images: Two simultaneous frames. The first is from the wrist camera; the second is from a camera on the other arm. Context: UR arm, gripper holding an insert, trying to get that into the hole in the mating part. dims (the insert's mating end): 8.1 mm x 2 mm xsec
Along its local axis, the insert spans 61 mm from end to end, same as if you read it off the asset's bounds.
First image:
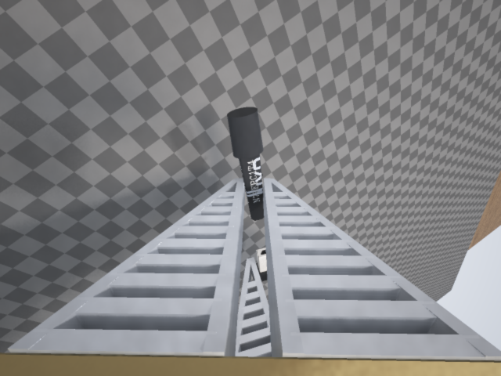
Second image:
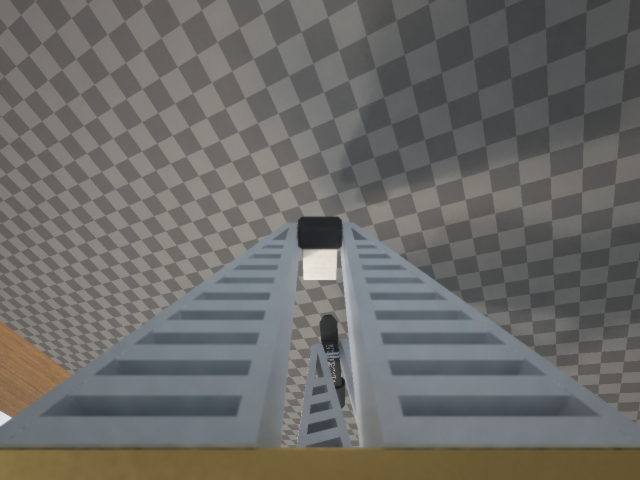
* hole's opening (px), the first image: [267, 251]
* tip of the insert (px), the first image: [258, 219]
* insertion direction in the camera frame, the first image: [0.07, 0.80, 0.60]
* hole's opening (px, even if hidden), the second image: [319, 275]
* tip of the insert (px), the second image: [327, 315]
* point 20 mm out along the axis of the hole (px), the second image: [319, 311]
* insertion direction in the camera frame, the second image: [0.00, -0.85, -0.53]
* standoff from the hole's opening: 25.4 mm
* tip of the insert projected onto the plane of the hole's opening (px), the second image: [328, 270]
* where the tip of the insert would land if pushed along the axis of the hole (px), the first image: [260, 248]

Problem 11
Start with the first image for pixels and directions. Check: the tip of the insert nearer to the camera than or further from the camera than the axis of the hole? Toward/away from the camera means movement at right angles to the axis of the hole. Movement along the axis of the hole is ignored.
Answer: further

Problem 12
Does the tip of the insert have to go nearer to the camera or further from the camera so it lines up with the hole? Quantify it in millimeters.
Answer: nearer, 2.0 mm

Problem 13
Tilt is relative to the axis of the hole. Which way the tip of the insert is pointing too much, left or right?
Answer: It points too much to the right.

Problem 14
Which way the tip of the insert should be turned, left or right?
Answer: It should be turned to the left.

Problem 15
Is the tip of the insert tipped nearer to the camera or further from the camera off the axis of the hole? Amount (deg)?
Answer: further, 6.8 degrees

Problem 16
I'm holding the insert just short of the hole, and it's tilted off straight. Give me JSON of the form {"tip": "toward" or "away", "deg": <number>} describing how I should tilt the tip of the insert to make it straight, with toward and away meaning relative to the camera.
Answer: {"tip": "toward", "deg": 6.8}

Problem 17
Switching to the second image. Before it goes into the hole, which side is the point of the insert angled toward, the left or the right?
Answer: It's angled toward the left.

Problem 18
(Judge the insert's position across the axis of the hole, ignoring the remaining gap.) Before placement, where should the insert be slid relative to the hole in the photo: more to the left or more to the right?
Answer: It should be slid more to the left.

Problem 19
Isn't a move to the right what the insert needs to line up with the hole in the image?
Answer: No
